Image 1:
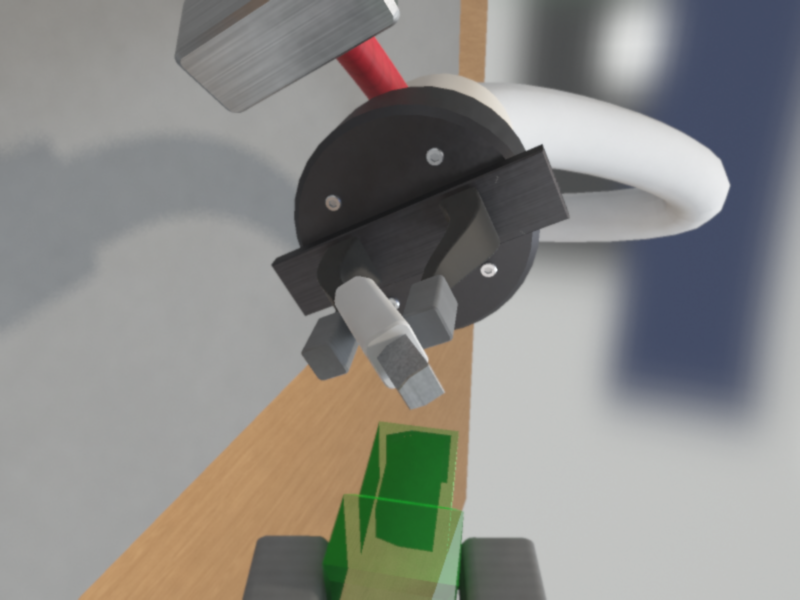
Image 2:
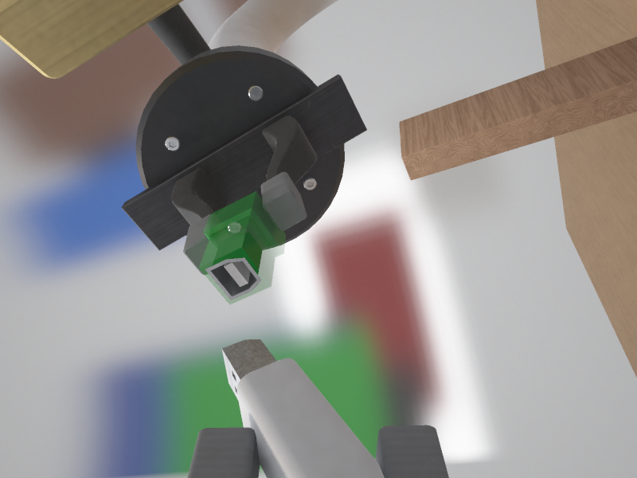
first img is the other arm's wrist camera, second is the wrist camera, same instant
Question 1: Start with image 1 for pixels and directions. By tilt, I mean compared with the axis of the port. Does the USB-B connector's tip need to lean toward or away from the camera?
It needs to lean away from the camera.

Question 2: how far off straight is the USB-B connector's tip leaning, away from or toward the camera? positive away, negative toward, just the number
-10°

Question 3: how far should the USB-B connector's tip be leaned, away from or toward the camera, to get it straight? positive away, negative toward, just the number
+10°

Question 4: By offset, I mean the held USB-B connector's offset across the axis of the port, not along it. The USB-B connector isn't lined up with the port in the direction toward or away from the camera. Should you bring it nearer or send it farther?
Nearer

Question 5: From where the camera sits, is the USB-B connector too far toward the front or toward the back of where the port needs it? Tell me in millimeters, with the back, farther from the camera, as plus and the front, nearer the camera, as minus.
+5 mm

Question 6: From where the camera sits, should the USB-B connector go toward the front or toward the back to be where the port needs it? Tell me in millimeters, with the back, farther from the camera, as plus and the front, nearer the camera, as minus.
-5 mm

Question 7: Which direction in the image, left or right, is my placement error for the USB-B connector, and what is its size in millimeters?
Left, 1 mm

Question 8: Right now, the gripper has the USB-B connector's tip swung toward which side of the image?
Right

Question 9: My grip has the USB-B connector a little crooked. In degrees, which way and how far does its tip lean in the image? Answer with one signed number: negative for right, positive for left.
-29°
